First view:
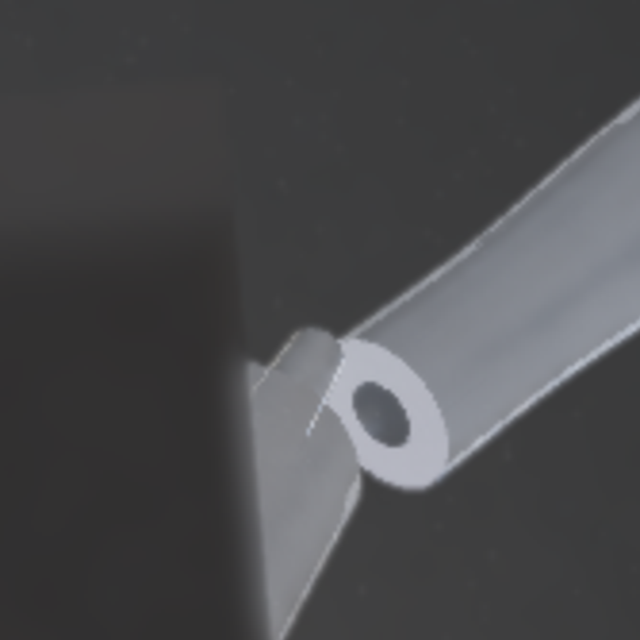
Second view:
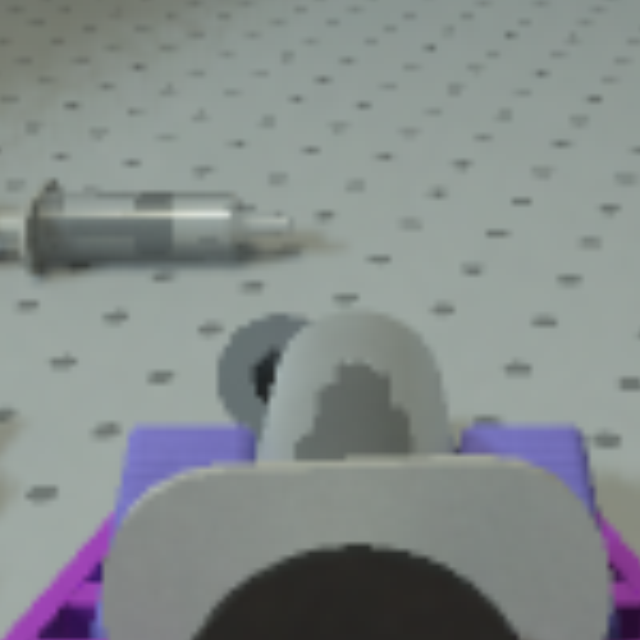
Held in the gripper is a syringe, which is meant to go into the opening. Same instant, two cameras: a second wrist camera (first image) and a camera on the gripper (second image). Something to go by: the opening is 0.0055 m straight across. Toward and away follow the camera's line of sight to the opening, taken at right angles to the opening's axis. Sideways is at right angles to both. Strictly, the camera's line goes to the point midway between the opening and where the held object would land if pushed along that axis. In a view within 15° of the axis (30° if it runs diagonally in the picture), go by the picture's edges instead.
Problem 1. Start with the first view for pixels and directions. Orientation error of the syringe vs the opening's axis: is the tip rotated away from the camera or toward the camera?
Away

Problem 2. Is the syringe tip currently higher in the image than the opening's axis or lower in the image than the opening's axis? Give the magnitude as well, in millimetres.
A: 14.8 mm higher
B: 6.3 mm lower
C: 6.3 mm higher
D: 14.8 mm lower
C

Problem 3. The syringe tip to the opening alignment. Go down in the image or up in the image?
Down

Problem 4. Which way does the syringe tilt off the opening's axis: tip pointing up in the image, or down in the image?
Up

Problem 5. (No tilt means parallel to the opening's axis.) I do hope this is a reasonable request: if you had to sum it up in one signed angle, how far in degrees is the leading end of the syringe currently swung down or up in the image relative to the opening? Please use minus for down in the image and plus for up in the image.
+15°

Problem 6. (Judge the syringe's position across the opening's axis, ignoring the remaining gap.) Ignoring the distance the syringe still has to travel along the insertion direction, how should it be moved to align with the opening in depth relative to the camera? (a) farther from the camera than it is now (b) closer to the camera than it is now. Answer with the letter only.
a
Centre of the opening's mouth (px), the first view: x=381, y=415
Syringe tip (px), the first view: x=316, y=353
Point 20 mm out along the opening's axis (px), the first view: x=192, y=558
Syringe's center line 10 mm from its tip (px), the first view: x=266, y=434
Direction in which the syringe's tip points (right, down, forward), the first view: [0.40, -0.59, 0.71]
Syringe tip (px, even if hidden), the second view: x=358, y=357
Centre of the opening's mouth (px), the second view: x=280, y=376
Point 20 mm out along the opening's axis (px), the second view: x=261, y=349
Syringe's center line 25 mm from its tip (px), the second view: x=357, y=436
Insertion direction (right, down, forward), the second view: [0.01, 0.15, 0.99]
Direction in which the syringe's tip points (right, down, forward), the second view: [-0.02, -0.23, 0.97]
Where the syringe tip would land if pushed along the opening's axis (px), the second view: x=359, y=363
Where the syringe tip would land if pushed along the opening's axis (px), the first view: x=361, y=320

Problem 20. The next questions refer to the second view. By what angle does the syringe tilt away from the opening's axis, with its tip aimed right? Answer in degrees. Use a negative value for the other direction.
-1
